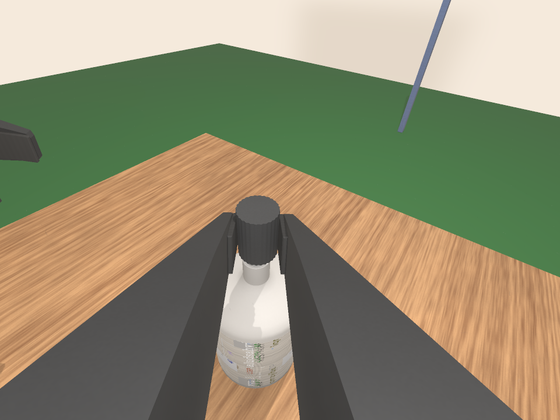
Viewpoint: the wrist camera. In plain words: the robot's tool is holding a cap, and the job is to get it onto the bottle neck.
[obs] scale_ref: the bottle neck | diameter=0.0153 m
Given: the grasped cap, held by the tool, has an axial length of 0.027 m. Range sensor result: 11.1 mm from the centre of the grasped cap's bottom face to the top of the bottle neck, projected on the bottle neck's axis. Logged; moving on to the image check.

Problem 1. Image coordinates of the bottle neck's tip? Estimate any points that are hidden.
[256, 257]

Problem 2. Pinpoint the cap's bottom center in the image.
[257, 249]

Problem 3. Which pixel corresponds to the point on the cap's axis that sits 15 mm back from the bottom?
[257, 228]

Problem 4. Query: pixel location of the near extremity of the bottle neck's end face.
[256, 268]

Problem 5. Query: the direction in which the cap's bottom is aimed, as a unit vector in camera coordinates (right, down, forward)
[-0.05, 0.76, 0.65]

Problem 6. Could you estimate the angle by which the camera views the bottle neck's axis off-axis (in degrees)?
39°

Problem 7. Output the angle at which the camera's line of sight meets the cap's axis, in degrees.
40°

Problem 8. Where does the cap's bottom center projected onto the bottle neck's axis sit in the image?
[256, 243]

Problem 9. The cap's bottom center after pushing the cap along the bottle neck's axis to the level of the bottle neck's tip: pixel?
[257, 263]

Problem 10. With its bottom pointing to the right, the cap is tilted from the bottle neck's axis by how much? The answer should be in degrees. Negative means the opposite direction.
0

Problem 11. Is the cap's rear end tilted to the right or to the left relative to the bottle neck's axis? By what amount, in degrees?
0°

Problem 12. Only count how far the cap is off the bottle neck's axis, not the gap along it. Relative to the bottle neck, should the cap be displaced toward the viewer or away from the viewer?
Away from the viewer

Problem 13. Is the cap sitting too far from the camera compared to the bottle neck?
No

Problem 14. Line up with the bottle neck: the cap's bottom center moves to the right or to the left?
left

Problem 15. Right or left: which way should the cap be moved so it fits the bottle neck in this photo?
left
